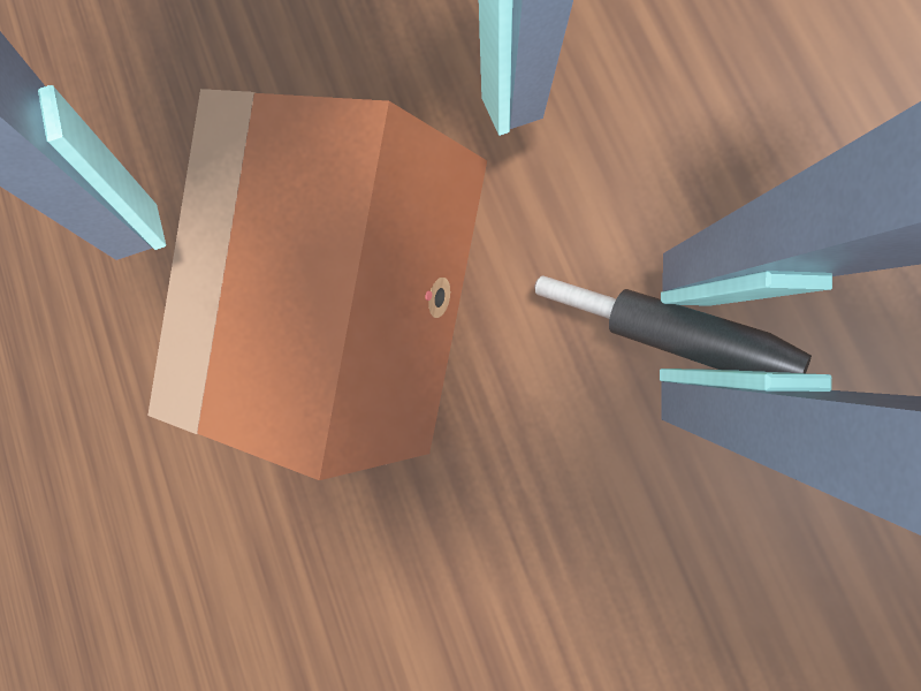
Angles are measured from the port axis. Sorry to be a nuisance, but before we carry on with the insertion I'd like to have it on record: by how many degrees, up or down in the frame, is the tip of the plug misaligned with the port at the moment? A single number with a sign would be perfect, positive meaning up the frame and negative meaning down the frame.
+7°
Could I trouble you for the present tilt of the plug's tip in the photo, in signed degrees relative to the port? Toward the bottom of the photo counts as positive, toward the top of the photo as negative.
-7°
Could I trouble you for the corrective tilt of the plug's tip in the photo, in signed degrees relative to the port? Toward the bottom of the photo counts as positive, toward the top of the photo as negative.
+7°
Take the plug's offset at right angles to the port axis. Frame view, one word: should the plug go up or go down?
down
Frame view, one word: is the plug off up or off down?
up
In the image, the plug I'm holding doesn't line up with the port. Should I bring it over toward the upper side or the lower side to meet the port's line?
lower
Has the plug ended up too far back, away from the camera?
Yes
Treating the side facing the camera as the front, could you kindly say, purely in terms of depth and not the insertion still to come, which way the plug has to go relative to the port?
Toward the front
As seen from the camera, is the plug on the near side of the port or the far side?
far
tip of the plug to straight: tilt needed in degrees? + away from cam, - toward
-5°
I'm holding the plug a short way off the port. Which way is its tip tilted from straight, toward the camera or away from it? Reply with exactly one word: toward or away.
away
